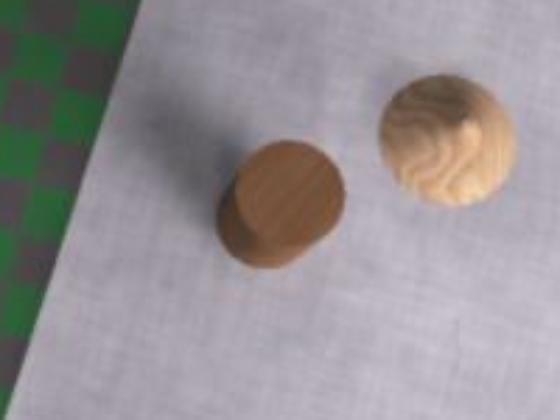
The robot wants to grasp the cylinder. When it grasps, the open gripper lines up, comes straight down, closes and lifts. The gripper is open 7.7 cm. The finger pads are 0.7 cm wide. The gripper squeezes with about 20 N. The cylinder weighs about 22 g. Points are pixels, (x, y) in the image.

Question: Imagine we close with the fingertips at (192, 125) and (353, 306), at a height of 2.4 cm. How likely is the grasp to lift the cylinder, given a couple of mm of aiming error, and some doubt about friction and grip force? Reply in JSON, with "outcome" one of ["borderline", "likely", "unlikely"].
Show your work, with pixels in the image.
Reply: Way in: clear.
The fingers overlap it by 1.6 cm from their tips.
Width at the pads: 3.3 cm
Once gripped, the pads press on it head-on.
Weight: about 22 g
Center of mass: (276, 207), 0.4 cm horizontally from the middle of where it's gripped
The pads can hold that.
Answer: {"outcome": "likely"}
